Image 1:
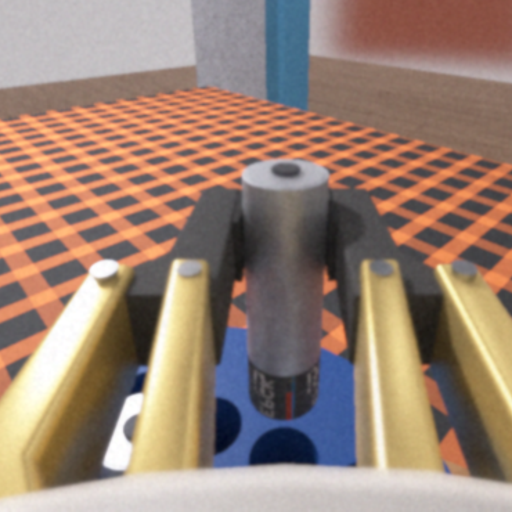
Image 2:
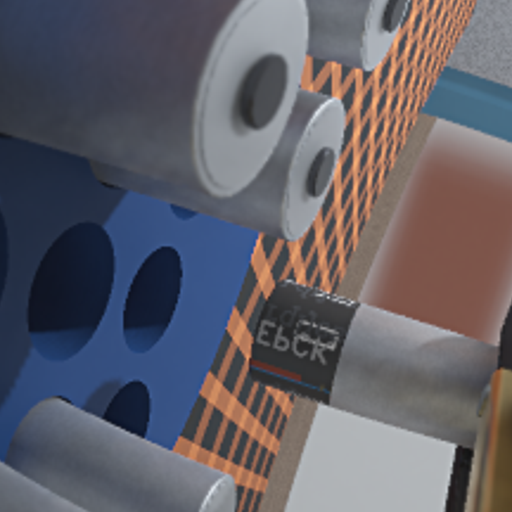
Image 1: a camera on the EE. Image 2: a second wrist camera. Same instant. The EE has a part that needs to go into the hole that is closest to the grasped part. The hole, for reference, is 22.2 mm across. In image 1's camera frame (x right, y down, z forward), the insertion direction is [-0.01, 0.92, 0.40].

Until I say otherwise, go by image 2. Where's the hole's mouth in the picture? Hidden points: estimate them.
(154, 300)
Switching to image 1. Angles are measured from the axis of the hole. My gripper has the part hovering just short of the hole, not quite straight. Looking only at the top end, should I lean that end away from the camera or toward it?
Toward the camera.
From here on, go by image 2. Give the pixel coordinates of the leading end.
(268, 329)
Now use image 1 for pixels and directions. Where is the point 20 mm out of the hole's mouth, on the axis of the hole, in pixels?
(283, 415)
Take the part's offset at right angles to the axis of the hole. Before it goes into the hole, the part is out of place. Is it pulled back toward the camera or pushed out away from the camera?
Pushed out
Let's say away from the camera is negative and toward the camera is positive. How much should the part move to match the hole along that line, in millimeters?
+4 mm
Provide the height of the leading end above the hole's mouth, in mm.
25
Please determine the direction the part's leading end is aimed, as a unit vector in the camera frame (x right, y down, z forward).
[-0.01, 0.93, 0.36]
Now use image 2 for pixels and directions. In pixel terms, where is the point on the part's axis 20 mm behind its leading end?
(363, 360)
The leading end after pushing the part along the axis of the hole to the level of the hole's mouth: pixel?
(165, 292)
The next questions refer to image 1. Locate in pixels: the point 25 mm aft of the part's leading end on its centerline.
(284, 323)
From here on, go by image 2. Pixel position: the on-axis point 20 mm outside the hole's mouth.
(237, 331)
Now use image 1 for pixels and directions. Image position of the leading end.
(283, 390)
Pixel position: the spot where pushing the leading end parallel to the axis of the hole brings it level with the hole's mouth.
(283, 446)
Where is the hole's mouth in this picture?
(283, 459)
